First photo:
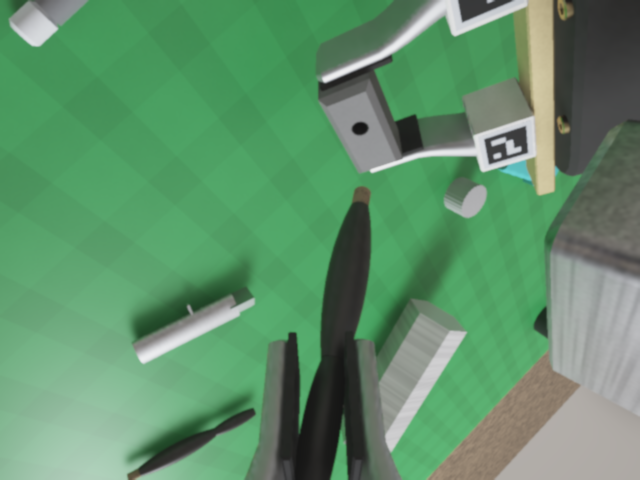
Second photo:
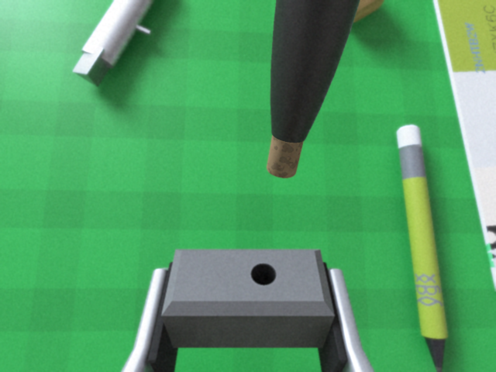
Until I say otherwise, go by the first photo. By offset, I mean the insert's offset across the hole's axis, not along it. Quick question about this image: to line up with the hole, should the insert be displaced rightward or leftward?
It should be displaced rightward.
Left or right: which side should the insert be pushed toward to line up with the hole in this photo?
right
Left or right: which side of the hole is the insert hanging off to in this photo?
left
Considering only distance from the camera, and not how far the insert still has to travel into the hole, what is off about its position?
It is too close to the camera
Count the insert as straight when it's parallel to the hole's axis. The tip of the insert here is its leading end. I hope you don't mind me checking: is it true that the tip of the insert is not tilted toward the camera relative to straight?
Yes
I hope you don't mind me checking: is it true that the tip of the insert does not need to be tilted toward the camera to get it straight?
No
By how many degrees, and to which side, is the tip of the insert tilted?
10° to the right
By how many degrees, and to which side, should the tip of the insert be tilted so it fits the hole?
10° to the left
